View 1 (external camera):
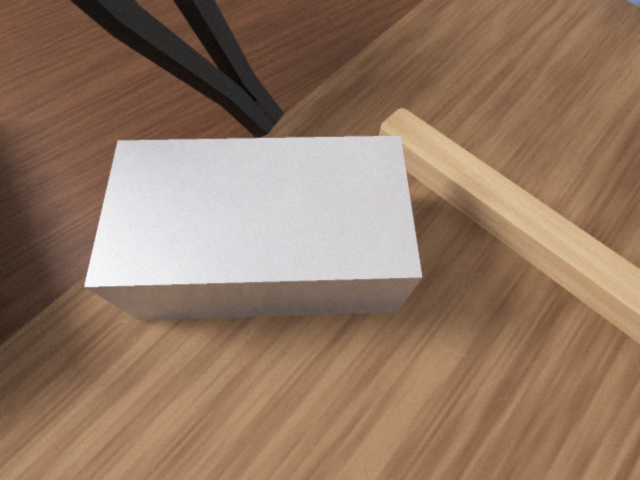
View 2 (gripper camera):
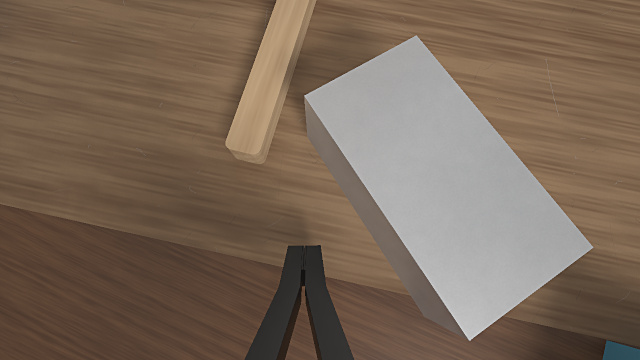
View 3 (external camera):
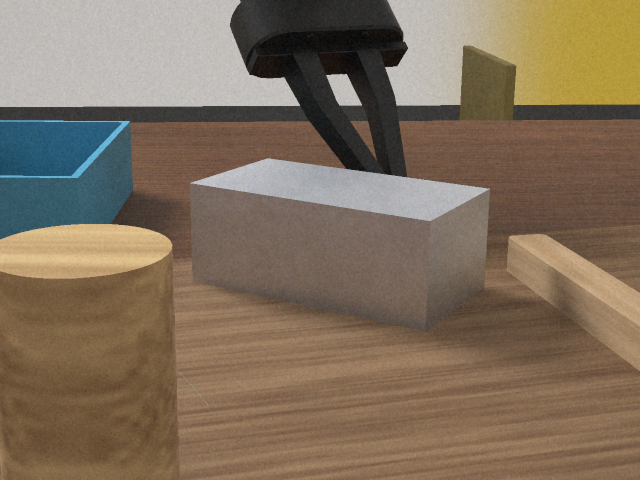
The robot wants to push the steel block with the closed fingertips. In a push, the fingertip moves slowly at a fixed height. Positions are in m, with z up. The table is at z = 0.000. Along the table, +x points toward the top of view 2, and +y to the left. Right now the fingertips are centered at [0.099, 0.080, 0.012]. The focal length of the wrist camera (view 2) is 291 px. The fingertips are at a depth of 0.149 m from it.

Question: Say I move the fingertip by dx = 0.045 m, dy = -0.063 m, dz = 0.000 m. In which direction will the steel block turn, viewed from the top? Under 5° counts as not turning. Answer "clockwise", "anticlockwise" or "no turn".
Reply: clockwise
